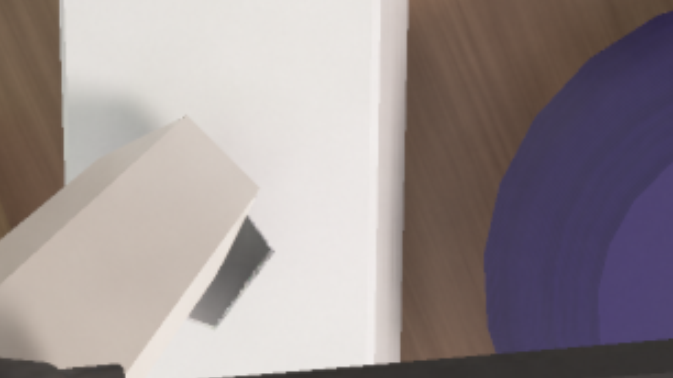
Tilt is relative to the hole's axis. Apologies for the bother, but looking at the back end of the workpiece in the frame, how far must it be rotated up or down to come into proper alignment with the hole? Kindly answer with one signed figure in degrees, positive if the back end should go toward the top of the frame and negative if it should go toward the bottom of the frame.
+2°
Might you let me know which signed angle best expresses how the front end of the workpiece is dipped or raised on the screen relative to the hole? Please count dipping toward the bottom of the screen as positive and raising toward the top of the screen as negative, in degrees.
-2°
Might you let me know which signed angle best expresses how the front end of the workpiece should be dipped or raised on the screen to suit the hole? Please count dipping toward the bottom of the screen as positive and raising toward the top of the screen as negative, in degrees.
+2°
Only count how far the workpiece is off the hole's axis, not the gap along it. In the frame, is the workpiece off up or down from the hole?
up
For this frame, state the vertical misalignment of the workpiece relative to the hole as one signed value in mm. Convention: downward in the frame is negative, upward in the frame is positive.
+8.0 mm
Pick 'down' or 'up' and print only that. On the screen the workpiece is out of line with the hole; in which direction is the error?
up
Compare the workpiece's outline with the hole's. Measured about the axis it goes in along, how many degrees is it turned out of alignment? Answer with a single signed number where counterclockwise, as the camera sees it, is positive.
+9 degrees
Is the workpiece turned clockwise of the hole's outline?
No.
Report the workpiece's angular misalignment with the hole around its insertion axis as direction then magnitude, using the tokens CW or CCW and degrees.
CCW 9
